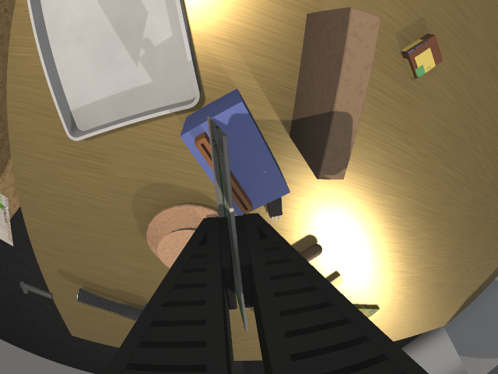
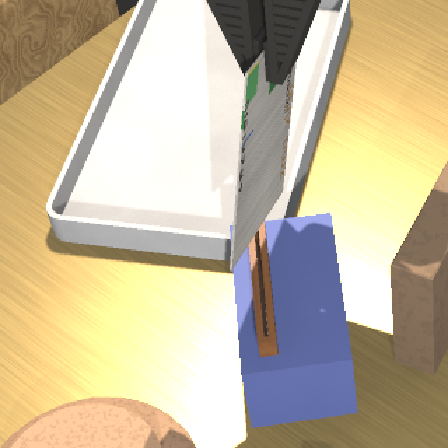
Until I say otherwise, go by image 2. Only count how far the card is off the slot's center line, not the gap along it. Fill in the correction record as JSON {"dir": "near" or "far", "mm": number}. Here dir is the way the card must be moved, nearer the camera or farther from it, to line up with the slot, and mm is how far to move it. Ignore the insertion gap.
{"dir": "near", "mm": 16.2}

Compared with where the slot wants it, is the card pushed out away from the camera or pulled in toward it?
Pushed out

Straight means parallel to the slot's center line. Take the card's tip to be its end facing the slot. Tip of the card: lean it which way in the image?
Right

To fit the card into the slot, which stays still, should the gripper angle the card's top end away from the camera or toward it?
Angle the top end 10.6 degrees toward the camera.

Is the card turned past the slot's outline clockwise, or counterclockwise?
clockwise

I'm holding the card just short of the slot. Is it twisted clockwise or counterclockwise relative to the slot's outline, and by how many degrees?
Clockwise, 25.3 degrees.

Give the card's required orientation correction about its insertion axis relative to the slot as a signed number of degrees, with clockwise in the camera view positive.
-25.3°
